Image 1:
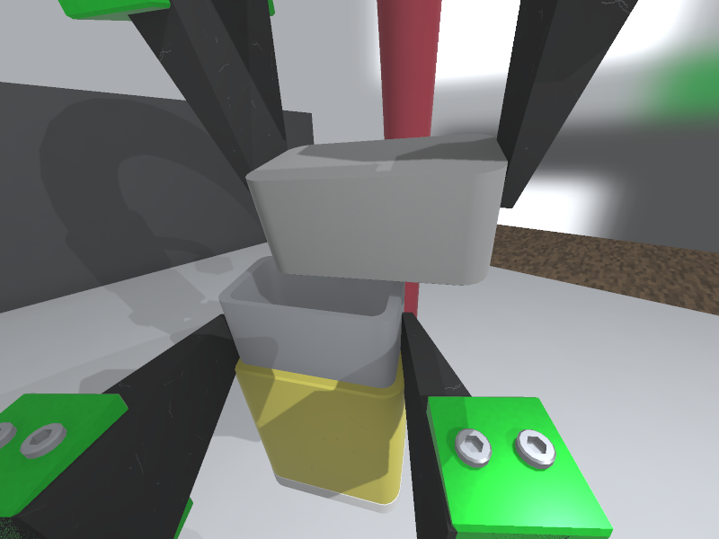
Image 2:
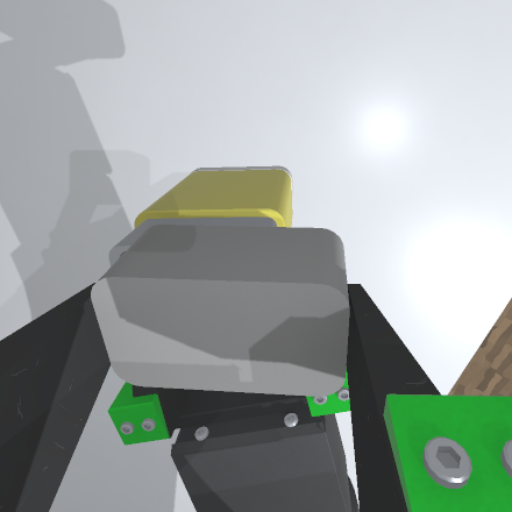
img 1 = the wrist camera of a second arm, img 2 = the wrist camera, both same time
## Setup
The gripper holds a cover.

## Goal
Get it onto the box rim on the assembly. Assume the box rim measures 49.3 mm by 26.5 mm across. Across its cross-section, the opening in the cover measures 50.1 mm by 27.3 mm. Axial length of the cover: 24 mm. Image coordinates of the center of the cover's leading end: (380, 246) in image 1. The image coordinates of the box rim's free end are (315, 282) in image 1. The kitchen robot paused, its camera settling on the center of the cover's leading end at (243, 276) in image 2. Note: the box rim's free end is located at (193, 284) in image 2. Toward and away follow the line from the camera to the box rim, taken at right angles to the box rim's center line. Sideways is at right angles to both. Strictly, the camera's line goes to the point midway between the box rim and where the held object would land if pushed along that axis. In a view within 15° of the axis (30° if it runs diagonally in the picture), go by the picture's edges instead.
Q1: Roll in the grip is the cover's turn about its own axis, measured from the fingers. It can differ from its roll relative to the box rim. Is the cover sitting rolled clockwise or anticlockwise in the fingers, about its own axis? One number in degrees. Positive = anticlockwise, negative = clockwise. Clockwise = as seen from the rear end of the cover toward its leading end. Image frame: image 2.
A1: 0
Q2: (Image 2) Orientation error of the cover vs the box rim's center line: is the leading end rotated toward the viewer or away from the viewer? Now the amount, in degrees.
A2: toward, 6 degrees
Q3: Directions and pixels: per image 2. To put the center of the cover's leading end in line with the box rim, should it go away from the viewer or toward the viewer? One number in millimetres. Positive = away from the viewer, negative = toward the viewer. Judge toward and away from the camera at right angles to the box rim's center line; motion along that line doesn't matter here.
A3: 14.6
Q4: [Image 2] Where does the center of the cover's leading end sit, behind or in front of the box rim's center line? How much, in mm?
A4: in front, 14.6 mm
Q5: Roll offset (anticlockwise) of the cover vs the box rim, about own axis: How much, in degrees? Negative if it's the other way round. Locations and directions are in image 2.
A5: -1
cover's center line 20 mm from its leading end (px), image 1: (374, 174)
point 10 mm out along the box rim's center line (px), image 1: (311, 251)
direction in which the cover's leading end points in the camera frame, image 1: [0.11, 0.81, 0.57]
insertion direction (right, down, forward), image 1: [0.05, 0.86, 0.51]
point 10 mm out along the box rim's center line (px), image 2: (183, 302)
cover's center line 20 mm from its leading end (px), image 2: (226, 326)
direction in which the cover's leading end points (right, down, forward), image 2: [0.08, -0.43, 0.90]
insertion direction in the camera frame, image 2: [0.04, -0.35, 0.94]
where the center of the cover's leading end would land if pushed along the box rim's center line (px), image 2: (248, 261)
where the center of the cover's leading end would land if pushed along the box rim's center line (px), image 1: (380, 274)
